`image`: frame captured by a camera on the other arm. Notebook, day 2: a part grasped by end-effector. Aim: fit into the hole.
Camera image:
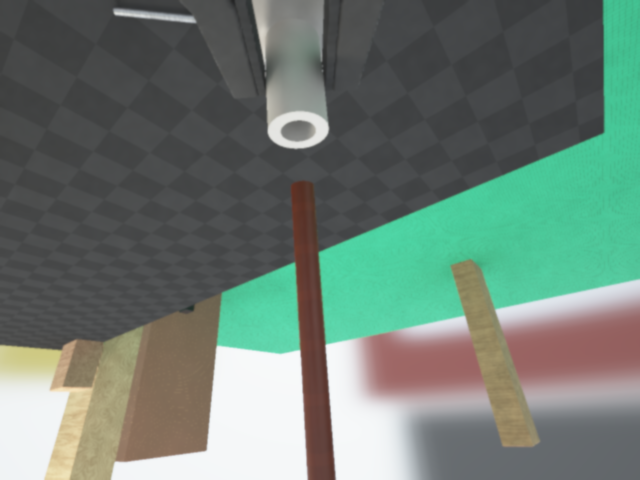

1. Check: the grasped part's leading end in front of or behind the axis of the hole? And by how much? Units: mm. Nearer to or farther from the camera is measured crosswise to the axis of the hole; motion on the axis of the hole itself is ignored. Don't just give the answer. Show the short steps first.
Tip at (302, 185), hole at (298, 131)
Gap along the axis ≈ 16.0 mm
Pushed straight in, it lands at (298, 134)
Its miss has a component of 3.4 px away from the viewer
Scale that way ≈ 2.12 px/mm
Offset = 3.4 / 2.12 = 1.6 mm
=> 1.6 mm behind
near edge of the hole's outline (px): (297, 120)
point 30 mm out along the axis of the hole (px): (305, 233)
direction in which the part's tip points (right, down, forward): [-0.07, -0.96, 0.27]
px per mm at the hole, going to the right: 3.6
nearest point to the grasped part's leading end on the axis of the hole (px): (302, 183)
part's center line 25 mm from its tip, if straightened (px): (308, 277)
